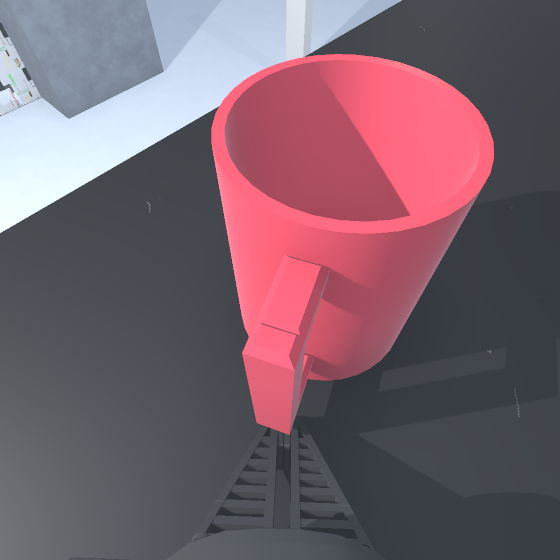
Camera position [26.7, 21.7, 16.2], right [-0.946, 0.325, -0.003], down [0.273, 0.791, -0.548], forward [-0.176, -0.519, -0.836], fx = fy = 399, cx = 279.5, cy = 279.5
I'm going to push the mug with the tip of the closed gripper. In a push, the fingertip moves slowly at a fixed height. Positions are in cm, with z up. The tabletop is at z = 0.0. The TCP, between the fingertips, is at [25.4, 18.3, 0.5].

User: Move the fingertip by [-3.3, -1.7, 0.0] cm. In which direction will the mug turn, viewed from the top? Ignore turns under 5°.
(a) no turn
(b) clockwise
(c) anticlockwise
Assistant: c

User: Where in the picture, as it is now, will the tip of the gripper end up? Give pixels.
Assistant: [345, 360]

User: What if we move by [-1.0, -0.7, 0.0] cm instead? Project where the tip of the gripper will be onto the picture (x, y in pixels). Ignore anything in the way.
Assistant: [302, 400]

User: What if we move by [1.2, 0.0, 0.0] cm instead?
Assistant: [255, 438]

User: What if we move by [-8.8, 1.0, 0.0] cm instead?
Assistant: [497, 379]

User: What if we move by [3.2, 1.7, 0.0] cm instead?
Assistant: [212, 506]
